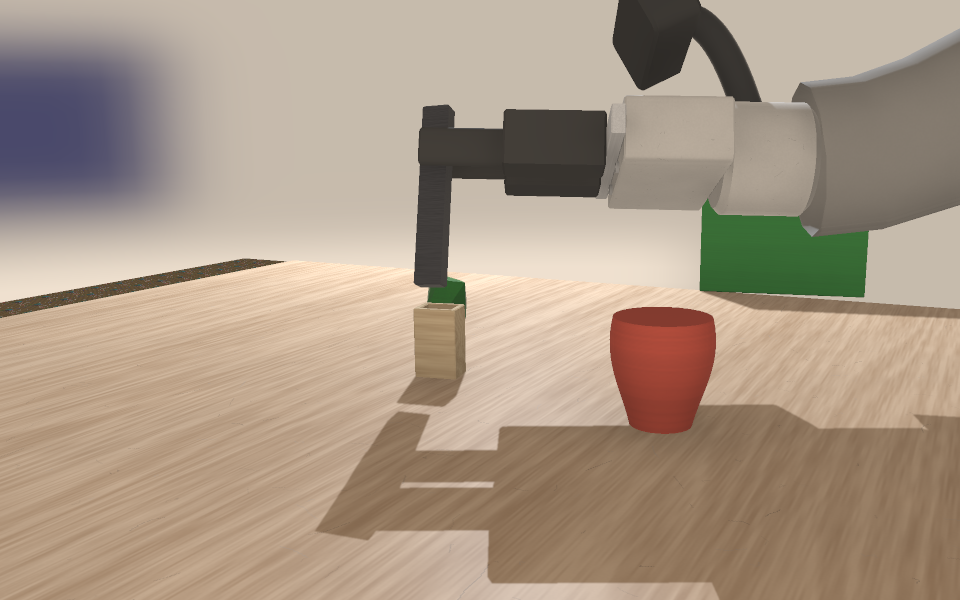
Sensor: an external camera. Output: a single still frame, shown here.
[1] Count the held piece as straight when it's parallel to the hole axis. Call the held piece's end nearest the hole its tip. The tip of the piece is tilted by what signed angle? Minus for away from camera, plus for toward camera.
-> +19.9°
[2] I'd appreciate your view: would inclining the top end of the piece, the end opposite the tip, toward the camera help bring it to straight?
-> Yes
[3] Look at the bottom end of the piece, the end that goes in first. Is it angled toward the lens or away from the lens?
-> toward
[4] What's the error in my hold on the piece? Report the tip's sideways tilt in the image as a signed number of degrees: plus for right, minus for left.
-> -4.1°
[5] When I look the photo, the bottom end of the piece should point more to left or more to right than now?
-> right
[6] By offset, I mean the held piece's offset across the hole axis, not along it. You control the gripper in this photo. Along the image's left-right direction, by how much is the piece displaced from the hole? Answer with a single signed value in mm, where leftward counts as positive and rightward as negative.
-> +4 mm
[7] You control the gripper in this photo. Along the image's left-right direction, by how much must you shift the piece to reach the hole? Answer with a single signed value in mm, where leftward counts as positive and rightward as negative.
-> -4 mm
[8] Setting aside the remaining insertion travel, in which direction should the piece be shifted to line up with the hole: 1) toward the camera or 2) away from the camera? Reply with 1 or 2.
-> 2
